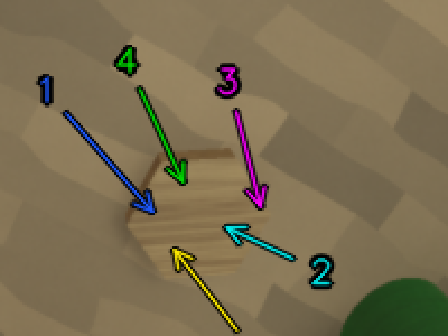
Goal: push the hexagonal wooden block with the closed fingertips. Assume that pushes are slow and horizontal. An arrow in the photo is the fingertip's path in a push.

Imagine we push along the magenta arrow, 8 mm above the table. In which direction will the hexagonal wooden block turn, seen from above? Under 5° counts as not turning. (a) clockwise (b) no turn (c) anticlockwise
a

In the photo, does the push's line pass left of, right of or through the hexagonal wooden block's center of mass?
Right of it

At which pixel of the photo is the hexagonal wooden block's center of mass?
[197, 214]

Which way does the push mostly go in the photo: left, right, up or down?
down
